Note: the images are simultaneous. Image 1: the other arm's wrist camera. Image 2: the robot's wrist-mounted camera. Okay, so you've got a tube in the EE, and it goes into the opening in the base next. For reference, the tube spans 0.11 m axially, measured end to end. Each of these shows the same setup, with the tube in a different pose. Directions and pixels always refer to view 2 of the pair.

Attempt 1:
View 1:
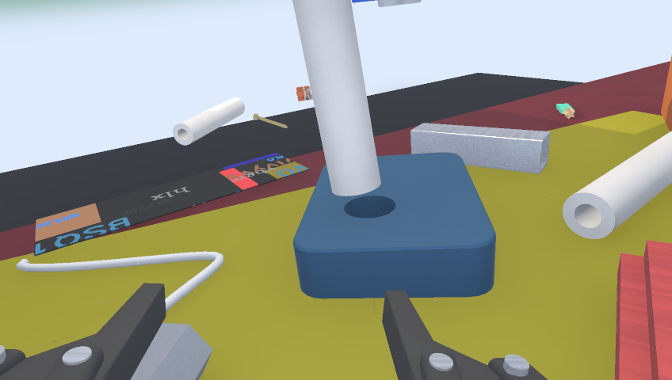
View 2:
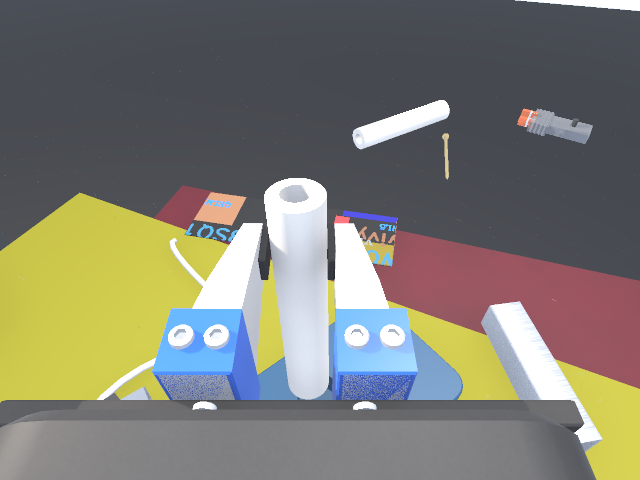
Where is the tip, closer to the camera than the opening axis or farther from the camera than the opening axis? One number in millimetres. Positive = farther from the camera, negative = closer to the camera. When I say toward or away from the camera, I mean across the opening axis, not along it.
2.2
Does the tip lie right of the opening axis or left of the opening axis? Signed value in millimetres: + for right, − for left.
-4.6
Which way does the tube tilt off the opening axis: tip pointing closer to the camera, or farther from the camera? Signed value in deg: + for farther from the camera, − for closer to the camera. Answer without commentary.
-6
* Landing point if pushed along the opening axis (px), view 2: x=309, y=389

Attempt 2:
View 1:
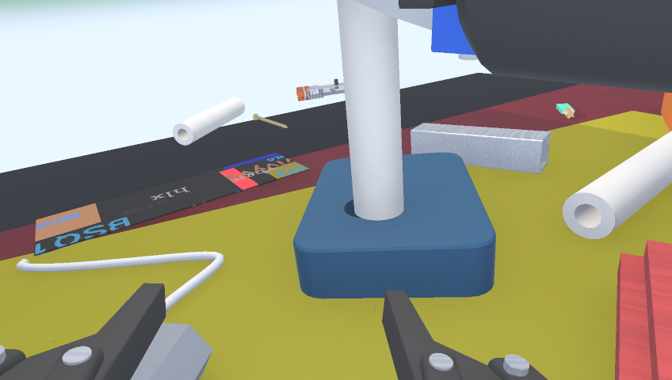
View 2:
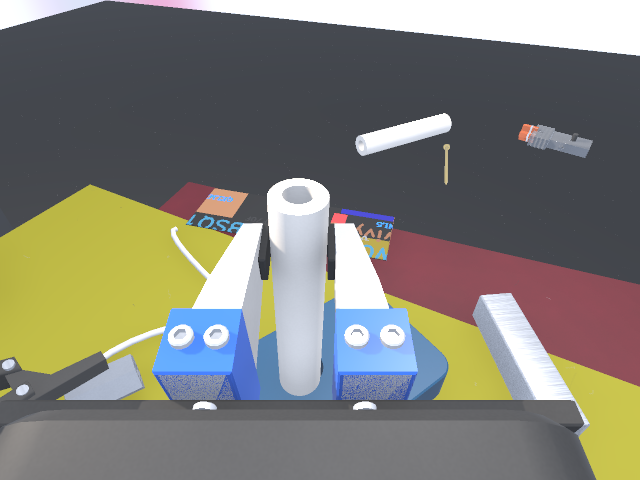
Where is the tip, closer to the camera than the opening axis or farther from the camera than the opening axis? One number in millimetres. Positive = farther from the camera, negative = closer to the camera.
-5.5
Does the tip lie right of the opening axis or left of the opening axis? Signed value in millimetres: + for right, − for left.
-1.2
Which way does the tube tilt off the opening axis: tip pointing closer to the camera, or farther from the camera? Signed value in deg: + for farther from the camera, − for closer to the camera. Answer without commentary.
0
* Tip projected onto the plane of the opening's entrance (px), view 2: x=299, y=377

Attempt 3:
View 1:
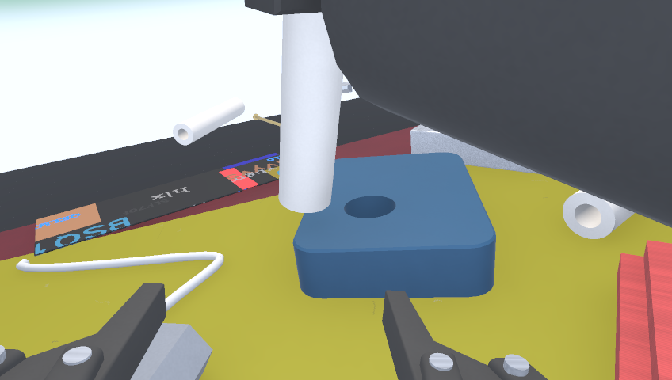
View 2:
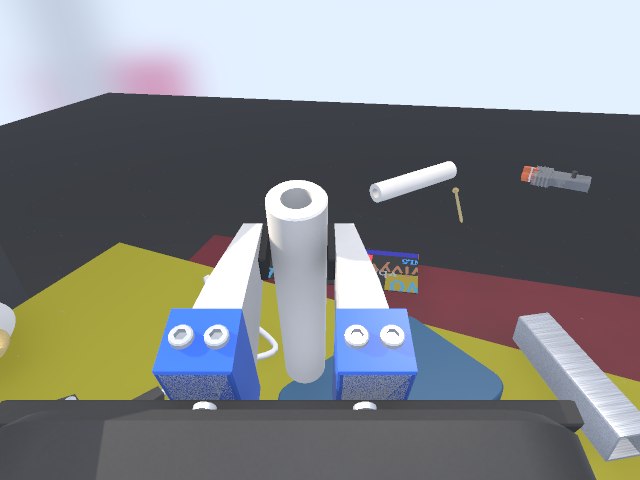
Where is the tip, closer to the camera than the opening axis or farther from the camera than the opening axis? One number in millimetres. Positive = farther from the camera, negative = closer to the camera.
9.6
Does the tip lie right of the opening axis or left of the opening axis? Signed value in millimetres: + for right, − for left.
-25.8
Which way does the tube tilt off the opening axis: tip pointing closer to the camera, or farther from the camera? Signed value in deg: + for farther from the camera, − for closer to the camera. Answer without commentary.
14
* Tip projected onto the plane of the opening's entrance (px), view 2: x=306, y=379

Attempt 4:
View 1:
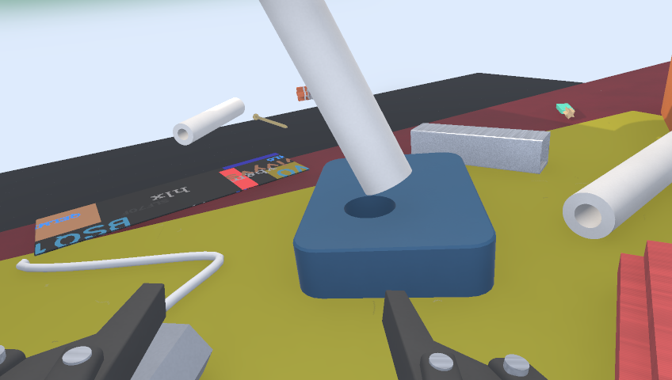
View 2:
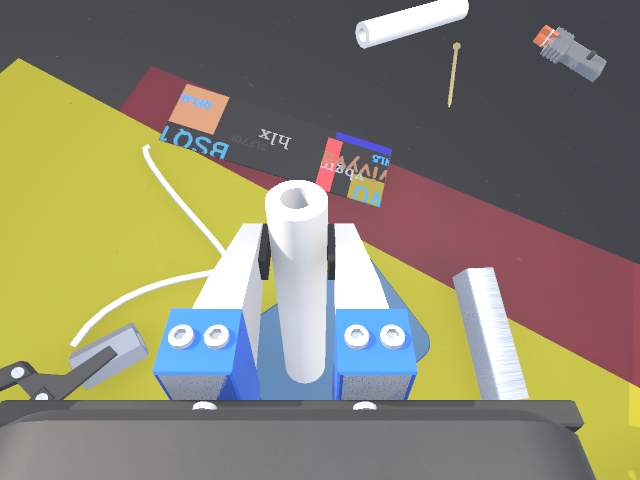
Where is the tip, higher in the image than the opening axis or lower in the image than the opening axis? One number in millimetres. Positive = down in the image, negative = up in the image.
11.1
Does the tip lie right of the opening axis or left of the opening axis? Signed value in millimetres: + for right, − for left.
-0.7
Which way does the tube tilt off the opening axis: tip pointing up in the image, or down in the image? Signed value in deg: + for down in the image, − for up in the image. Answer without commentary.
22
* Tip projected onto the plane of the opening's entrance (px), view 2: x=301, y=366
